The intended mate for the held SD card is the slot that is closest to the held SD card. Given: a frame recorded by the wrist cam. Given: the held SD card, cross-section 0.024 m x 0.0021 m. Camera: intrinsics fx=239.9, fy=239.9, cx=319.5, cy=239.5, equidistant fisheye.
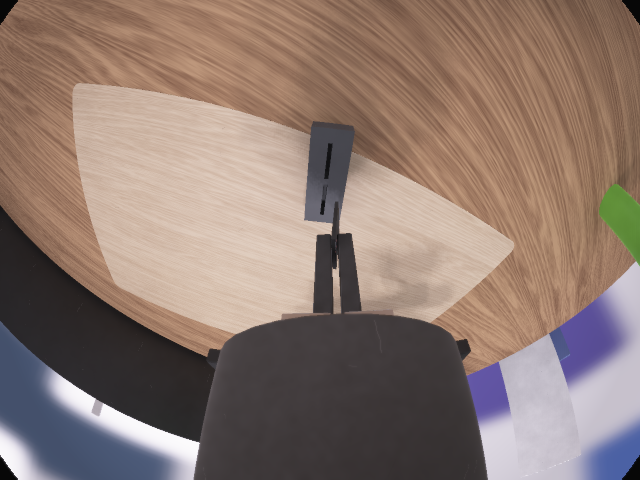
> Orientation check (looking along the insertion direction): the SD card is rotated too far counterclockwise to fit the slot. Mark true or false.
True
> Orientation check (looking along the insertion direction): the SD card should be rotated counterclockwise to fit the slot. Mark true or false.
False
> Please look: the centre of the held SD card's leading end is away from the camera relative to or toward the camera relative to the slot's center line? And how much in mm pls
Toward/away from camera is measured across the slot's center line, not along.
Away, 0.6 mm
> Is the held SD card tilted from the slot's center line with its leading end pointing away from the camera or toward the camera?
Toward
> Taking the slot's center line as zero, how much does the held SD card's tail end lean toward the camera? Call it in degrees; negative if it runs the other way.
-4
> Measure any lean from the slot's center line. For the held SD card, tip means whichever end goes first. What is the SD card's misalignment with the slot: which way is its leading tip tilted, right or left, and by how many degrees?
Right, 3 degrees
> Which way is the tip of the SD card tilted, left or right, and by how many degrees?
Right, 3 degrees
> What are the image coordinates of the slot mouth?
(323, 200)
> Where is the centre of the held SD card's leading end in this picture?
(337, 216)
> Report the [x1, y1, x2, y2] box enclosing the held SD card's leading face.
[334, 201, 339, 231]
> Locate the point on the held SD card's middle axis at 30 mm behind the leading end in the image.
(334, 252)
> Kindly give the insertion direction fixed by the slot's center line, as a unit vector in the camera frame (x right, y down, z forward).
[0.06, -0.65, 0.75]
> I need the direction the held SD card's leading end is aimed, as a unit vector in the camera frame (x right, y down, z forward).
[0.11, -0.71, 0.70]
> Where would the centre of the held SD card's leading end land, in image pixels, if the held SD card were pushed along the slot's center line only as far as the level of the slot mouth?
(337, 201)
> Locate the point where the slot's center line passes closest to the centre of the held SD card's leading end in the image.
(322, 215)
